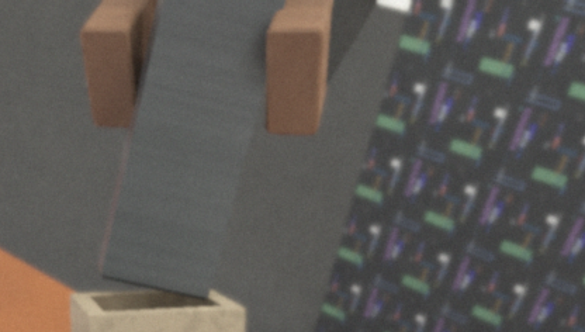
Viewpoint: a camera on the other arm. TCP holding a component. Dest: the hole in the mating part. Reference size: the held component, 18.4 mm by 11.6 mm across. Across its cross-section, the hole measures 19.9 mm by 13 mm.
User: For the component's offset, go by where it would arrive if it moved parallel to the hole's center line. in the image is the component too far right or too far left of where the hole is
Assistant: too far left

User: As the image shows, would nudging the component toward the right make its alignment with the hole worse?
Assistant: No

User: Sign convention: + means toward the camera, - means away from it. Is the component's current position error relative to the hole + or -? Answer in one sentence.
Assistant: The error is -.

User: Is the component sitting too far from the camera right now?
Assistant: Yes

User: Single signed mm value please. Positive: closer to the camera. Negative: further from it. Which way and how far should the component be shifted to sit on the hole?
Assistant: 4

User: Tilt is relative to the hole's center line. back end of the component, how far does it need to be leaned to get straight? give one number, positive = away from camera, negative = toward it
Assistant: -2°

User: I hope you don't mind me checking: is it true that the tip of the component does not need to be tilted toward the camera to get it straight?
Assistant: Yes

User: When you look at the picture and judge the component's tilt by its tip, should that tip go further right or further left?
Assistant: The tip should go further right.
